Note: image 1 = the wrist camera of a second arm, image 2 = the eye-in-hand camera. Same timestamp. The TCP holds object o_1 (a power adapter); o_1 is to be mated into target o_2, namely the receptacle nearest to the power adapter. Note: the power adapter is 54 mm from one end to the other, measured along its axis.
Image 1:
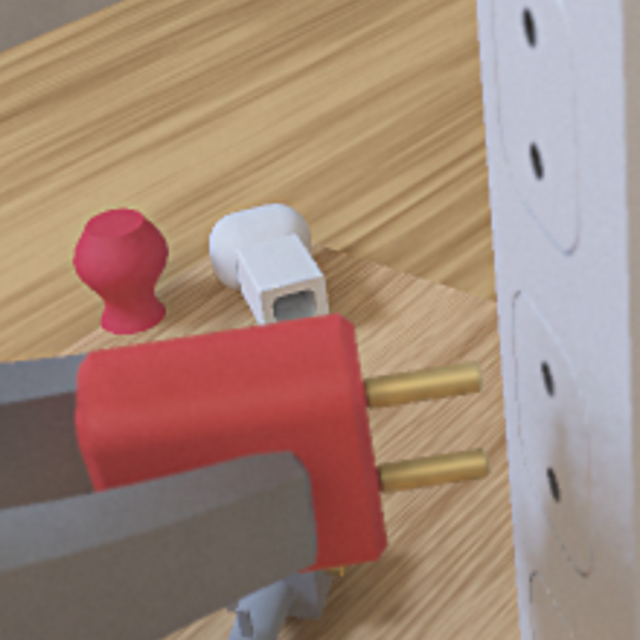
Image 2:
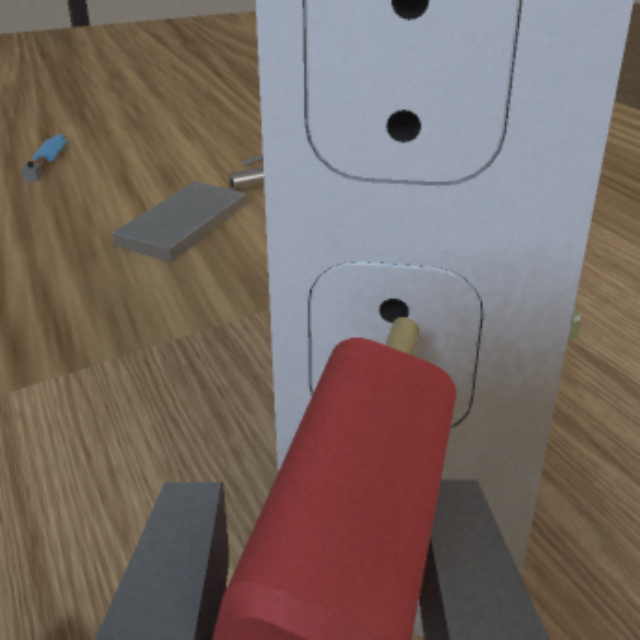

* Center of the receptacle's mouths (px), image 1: (550, 432)
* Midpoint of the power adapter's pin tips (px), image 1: (484, 420)
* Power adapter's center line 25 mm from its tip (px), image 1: (311, 447)
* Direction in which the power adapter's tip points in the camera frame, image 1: [0.99, -0.15, 0.01]
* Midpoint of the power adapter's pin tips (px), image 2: (390, 367)
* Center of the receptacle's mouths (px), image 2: (391, 353)
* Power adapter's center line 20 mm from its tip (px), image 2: (361, 460)
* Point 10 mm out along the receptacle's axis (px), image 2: (388, 391)
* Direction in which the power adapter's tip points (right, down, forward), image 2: [0.29, -0.45, 0.85]
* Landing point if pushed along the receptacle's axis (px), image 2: (393, 331)
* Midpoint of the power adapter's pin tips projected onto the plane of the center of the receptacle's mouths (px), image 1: (549, 405)

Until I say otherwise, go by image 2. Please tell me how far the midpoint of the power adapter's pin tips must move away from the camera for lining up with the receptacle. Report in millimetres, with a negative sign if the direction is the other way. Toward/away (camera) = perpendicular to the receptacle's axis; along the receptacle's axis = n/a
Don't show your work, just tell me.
5

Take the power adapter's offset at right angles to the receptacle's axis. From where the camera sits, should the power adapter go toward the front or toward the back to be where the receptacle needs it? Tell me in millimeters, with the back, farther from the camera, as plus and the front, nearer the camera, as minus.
+5 mm

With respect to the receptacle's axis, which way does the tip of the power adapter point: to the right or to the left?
Right

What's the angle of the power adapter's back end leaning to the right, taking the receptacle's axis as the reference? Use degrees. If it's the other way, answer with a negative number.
-9.1

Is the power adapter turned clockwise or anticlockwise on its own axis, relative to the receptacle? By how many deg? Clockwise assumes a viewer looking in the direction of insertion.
13.3° clockwise

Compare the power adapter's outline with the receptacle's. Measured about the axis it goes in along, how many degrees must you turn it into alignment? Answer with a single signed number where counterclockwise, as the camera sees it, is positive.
+13.3 degrees

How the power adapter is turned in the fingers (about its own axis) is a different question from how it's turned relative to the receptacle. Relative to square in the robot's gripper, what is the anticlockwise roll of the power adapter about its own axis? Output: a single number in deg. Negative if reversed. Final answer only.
-12.8

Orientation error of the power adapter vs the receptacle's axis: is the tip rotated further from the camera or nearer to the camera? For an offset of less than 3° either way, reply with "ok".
ok

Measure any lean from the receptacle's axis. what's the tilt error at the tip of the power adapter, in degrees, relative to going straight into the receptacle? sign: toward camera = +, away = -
+1.8°
